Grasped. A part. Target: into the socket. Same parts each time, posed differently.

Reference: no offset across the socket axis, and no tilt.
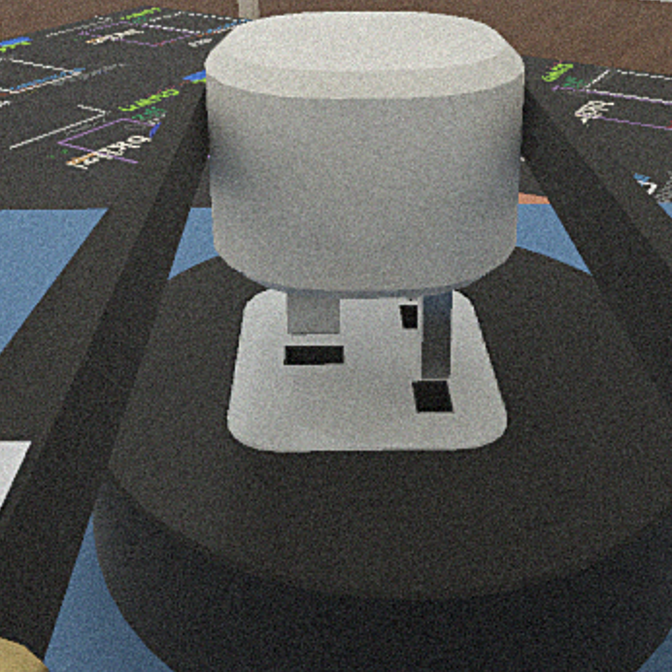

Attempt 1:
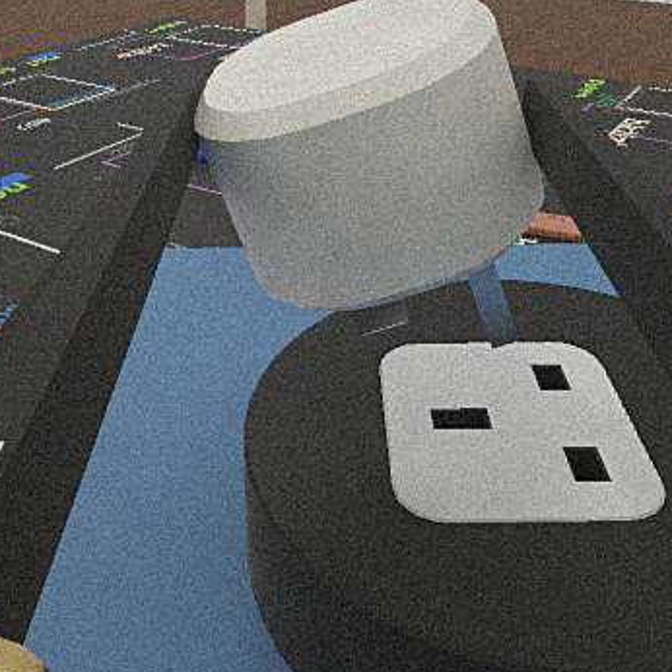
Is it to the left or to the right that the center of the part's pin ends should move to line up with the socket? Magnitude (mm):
12.7 mm right
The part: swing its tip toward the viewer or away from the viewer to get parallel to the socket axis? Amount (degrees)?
7° toward
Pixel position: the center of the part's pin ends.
(429, 309)
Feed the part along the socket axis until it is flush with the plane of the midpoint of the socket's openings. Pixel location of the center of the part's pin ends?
(427, 412)

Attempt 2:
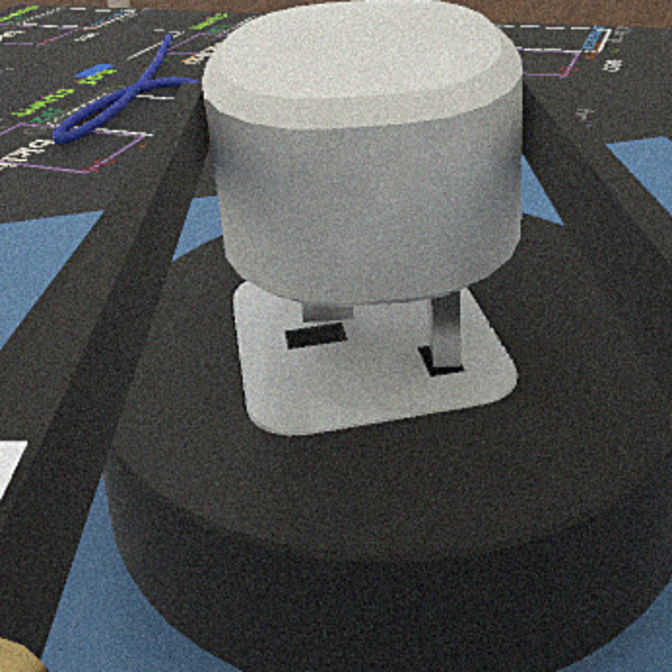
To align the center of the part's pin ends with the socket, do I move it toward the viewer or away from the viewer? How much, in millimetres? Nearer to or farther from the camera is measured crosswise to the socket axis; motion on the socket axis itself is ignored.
2.0 mm toward
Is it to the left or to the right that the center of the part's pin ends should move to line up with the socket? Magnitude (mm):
2.2 mm left
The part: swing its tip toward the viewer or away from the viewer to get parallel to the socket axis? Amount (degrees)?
6° toward
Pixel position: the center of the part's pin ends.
(375, 311)
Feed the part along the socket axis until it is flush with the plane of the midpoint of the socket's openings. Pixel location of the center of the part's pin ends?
(376, 320)

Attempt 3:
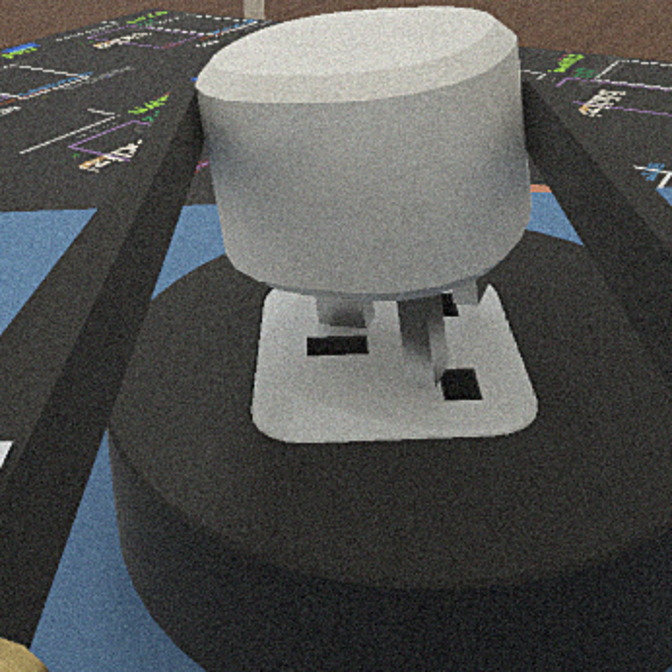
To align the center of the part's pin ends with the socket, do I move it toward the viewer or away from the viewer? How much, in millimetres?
1.8 mm toward
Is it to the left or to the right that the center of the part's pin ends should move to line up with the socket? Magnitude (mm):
0.9 mm left
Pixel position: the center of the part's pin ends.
(392, 327)
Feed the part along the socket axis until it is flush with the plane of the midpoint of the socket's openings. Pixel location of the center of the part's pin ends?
(392, 337)
